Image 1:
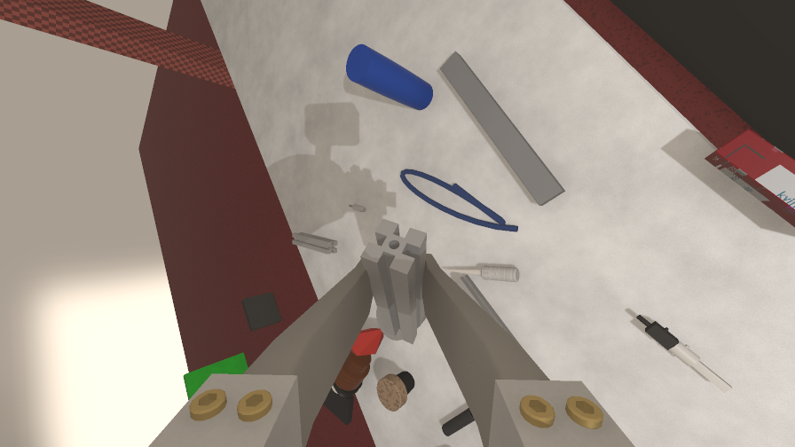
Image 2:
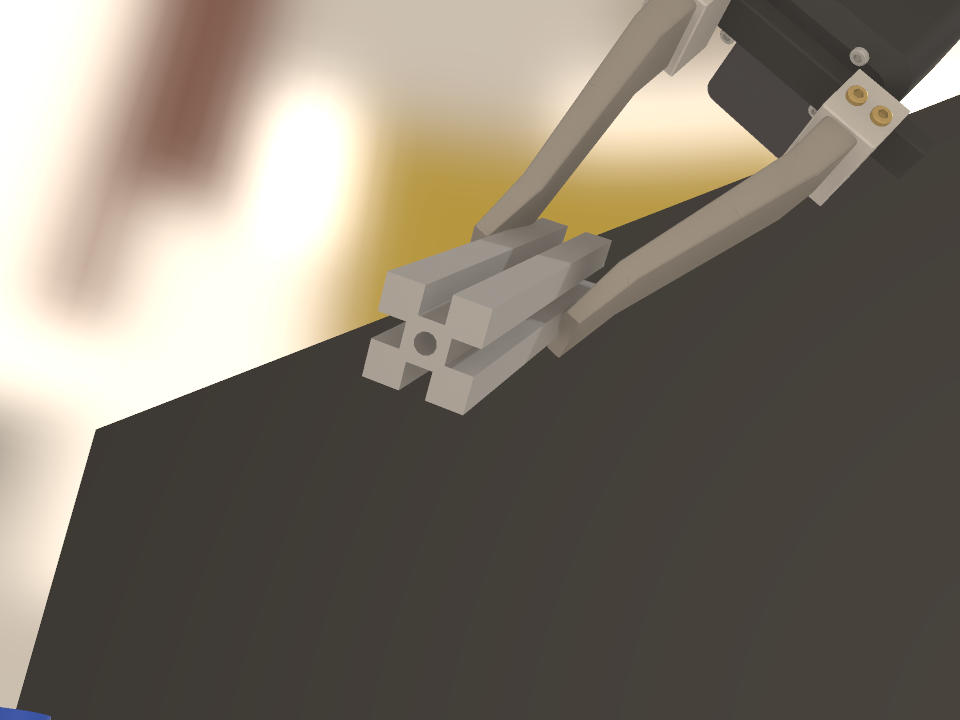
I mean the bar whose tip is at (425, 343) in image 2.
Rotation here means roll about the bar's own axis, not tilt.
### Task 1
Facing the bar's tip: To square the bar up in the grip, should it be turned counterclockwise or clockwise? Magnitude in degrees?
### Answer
clockwise, 23.4°
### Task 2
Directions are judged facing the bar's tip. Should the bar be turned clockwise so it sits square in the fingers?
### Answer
yes
